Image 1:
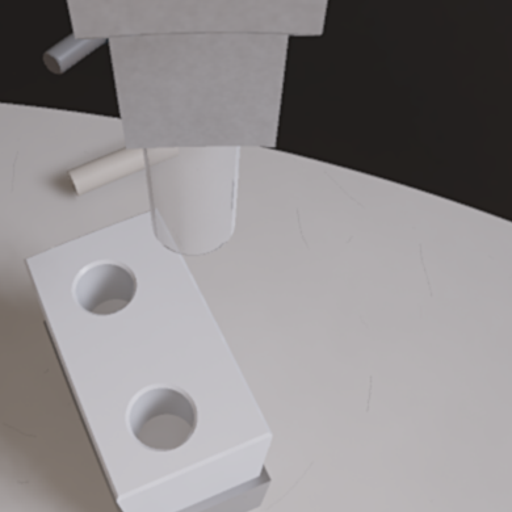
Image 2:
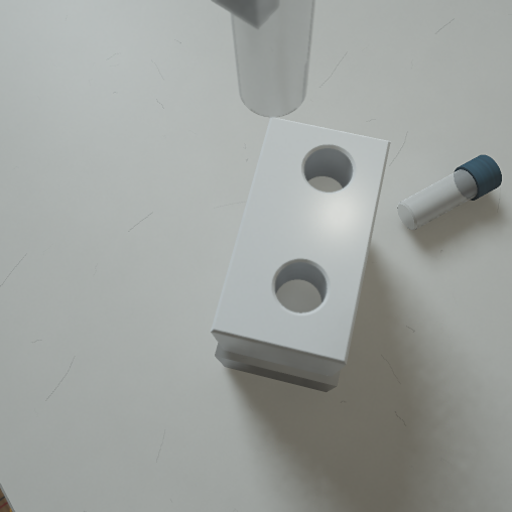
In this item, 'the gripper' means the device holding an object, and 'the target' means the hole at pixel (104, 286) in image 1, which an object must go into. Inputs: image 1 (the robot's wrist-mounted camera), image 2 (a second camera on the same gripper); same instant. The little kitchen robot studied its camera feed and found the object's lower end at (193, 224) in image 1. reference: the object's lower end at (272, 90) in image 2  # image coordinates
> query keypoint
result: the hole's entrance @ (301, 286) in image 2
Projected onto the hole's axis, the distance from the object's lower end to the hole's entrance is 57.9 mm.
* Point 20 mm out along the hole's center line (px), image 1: (93, 248)

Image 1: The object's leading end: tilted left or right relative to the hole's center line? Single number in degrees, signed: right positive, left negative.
0
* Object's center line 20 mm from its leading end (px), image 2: (272, 27)
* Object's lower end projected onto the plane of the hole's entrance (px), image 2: (273, 195)
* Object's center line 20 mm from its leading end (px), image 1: (191, 156)
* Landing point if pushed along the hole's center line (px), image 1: (196, 349)

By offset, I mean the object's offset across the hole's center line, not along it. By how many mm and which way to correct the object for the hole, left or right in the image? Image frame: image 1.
23.0 mm left

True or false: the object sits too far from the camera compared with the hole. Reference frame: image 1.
False
